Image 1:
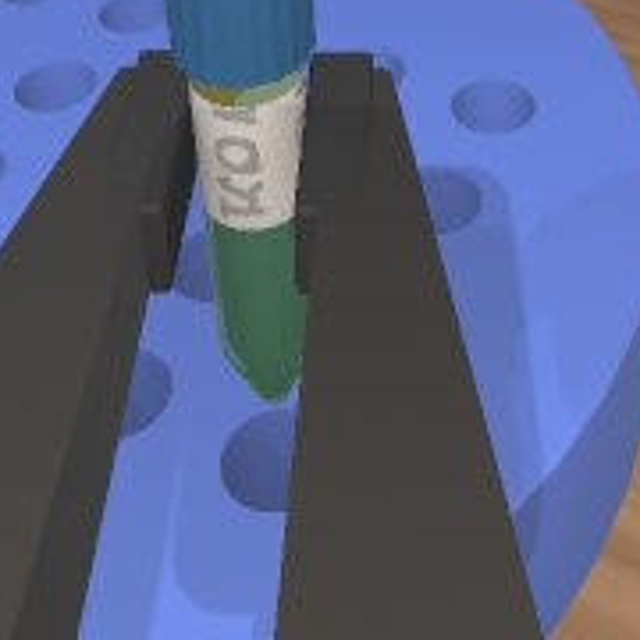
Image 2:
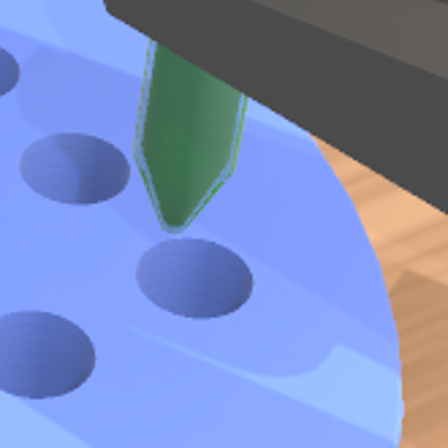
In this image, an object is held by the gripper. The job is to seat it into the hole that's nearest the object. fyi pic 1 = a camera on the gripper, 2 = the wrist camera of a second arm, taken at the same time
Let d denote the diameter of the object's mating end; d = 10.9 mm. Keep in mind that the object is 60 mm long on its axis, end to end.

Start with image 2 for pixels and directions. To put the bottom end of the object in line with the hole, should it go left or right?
Right
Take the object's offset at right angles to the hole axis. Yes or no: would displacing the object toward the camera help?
Yes
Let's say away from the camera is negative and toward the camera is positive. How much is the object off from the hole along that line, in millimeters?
-0.9 mm
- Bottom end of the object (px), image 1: (274, 395)
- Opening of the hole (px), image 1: (278, 458)
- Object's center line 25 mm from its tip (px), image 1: (259, 223)
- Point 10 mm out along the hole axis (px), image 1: (271, 394)
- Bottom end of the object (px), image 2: (173, 225)
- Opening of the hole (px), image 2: (194, 277)
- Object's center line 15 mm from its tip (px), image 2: (191, 115)
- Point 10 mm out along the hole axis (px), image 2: (205, 207)
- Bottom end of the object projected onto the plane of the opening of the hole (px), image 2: (167, 267)
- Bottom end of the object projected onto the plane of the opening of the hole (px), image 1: (279, 433)
